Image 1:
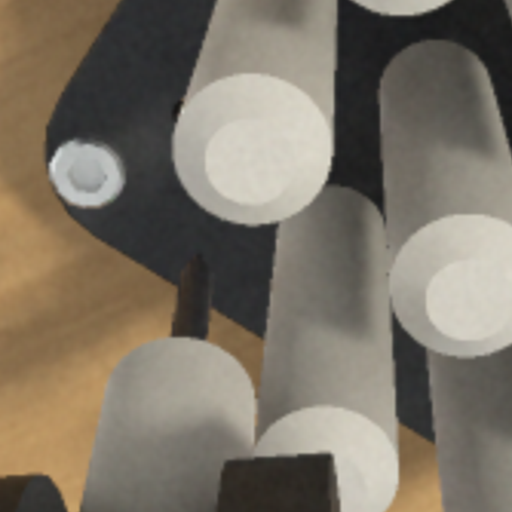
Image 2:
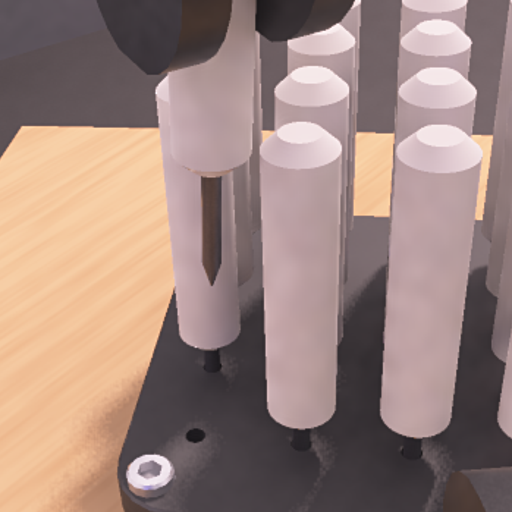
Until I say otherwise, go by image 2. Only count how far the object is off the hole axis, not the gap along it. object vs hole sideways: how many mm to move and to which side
4 mm, left

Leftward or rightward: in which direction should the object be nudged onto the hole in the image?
Leftward

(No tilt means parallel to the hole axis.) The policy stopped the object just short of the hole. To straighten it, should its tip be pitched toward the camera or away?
Its tip should be pitched toward the camera.

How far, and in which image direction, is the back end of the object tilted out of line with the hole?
3° to the right

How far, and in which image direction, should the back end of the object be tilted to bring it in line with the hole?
3° to the left

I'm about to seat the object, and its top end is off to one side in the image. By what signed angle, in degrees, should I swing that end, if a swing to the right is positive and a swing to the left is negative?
-3°

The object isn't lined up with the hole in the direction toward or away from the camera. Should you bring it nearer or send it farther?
Farther
